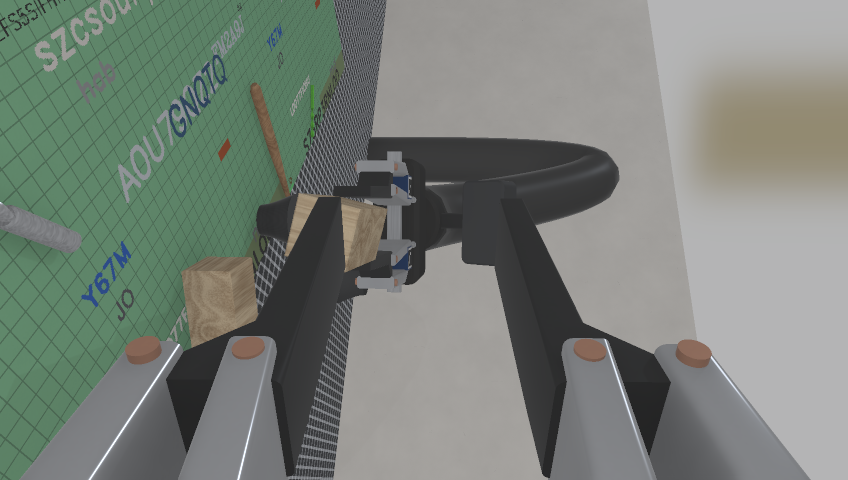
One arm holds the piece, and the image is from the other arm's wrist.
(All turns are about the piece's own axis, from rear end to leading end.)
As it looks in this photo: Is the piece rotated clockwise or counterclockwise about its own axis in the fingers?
Clockwise
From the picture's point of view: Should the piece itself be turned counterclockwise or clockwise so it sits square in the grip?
Counterclockwise
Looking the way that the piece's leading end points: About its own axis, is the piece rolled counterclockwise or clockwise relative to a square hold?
Counterclockwise
